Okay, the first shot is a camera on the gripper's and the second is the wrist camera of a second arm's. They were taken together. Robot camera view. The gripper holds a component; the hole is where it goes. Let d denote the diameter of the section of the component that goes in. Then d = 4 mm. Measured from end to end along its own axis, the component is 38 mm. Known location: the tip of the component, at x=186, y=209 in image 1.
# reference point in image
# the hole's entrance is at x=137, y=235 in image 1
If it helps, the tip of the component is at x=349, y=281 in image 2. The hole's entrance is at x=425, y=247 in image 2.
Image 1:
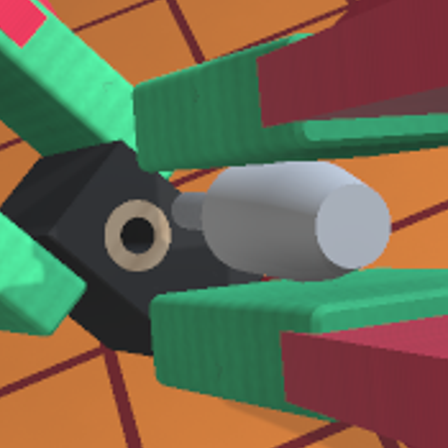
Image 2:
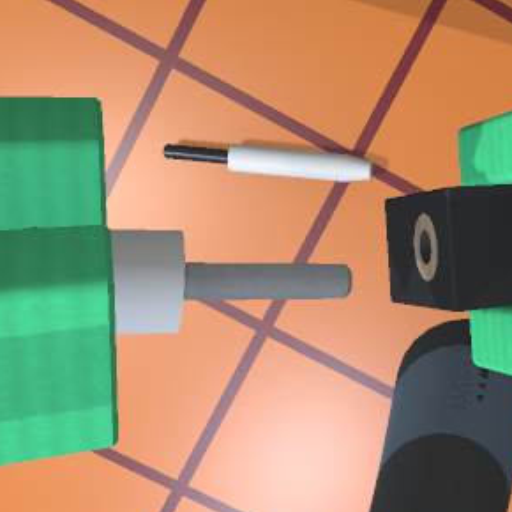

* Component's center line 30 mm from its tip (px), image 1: x=308, y=221
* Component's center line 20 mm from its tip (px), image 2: x=158, y=281
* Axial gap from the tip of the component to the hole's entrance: 9.5 mm
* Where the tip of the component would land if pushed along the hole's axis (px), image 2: x=428, y=273
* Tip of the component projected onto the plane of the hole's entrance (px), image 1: x=152, y=212
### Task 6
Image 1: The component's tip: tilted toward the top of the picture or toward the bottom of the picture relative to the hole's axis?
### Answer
Up
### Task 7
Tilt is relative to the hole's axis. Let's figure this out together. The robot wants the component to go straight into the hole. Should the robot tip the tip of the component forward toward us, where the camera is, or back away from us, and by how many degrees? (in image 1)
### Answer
Forward toward us, 4 degrees.
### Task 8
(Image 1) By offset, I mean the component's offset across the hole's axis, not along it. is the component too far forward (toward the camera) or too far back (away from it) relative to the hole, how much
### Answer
too far back, 2.0 mm
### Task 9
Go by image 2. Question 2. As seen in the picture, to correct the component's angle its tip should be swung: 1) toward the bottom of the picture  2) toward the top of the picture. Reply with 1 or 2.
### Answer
2
